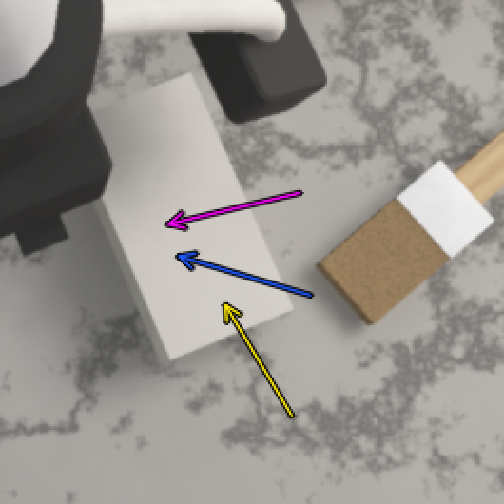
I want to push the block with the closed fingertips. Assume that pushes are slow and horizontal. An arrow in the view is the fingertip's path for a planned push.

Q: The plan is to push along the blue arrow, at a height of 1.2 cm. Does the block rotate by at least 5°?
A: Yes.
